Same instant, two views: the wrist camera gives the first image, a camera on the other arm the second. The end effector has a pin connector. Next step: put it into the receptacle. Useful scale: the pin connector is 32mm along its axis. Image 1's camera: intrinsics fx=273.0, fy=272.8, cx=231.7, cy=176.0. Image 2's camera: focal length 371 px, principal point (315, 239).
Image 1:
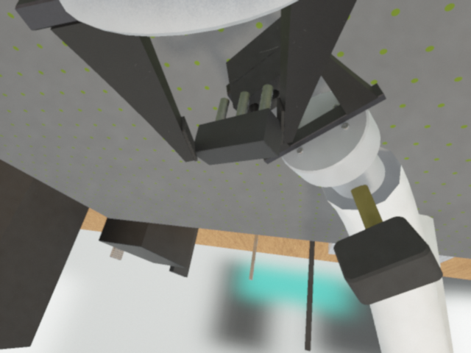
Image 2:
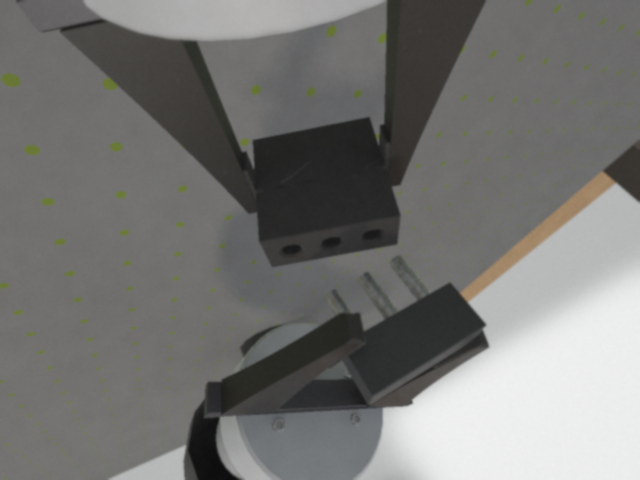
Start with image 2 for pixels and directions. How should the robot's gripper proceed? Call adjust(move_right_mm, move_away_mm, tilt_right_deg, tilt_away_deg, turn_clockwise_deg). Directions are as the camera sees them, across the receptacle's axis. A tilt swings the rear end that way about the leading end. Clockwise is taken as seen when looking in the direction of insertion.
adjust(-7.4, -14.6, -21, -2, -6)
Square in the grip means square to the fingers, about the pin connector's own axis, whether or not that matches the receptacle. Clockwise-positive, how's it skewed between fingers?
-29°
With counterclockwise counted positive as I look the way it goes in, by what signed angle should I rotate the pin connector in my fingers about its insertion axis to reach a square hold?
-29°
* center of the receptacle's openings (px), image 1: (273, 95)
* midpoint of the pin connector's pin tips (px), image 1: (245, 94)
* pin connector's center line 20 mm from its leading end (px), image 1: (237, 131)
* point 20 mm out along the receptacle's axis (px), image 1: (282, 123)
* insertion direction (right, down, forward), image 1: [-0.11, -0.82, 0.57]
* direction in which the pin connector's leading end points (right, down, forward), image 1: [0.19, -0.91, 0.36]
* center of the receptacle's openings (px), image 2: (332, 244)
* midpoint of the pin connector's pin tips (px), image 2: (363, 276)
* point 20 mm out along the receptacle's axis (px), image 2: (343, 308)
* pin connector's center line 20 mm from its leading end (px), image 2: (401, 329)
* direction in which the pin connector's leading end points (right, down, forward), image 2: [-0.48, -0.72, 0.50]
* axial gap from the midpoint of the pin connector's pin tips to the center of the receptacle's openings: 5 mm
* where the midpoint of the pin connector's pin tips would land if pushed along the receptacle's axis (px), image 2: (360, 261)
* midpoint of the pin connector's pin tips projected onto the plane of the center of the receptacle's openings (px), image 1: (243, 87)
